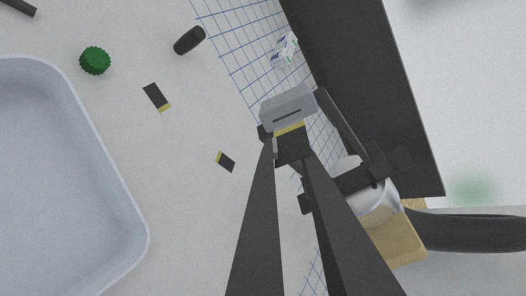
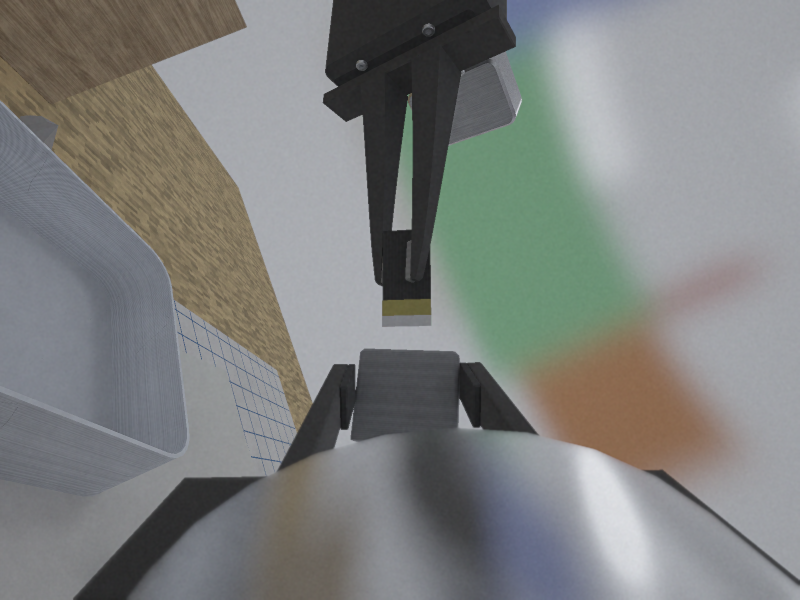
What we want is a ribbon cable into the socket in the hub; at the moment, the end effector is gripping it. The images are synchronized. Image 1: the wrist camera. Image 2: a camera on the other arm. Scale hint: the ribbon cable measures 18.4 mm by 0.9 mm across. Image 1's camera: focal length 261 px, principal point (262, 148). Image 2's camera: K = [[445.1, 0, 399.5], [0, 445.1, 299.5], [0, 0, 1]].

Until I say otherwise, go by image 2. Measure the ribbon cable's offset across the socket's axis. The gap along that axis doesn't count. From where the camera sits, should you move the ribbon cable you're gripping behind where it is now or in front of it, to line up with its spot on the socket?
Behind

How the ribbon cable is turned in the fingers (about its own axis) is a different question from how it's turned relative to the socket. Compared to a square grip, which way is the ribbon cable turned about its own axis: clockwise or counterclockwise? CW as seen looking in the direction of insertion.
Counterclockwise

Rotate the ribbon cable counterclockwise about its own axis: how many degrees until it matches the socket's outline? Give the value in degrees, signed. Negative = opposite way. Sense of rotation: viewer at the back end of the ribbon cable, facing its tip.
-0.8

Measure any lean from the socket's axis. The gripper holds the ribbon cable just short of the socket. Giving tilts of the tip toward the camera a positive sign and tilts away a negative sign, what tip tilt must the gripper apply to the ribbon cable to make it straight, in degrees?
+8.6°

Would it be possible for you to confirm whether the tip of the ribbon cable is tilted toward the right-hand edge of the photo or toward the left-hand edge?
It is tilted toward the right-hand edge.

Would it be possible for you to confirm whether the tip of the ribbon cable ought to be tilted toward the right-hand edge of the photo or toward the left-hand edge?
It ought to be tilted toward the left-hand edge.
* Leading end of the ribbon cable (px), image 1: (288, 123)
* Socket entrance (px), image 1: (286, 116)
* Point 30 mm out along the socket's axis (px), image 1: (288, 132)
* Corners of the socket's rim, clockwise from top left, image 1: (271, 121), (300, 108), (301, 110), (272, 123)
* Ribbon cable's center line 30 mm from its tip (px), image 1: (291, 152)
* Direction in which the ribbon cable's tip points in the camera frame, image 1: [0.02, -0.53, 0.84]
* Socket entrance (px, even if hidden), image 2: (405, 353)
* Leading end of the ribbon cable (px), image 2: (406, 326)
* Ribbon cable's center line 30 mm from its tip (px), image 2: (406, 249)
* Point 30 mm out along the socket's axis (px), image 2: (411, 278)
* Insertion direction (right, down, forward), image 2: [-0.08, 0.93, -0.37]
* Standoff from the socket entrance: 9.7 mm
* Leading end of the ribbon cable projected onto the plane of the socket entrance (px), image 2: (404, 351)
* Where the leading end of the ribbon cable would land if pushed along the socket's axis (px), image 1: (287, 118)
